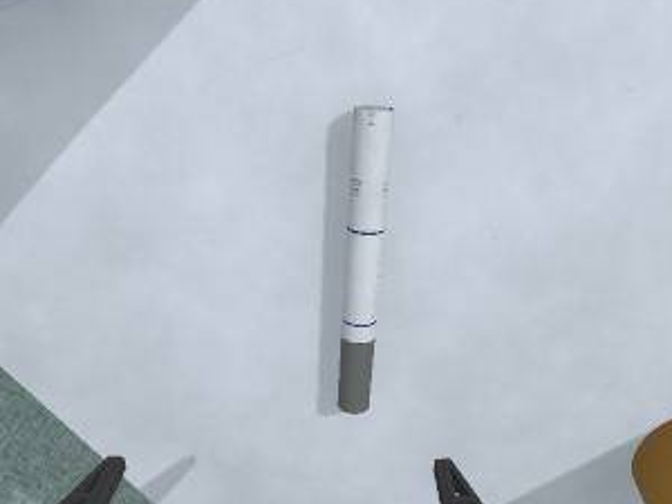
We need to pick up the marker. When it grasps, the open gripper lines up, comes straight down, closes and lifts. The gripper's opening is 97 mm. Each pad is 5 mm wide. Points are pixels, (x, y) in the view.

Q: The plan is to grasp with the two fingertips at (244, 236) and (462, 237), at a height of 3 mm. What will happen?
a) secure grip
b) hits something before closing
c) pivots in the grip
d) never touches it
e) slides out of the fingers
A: a
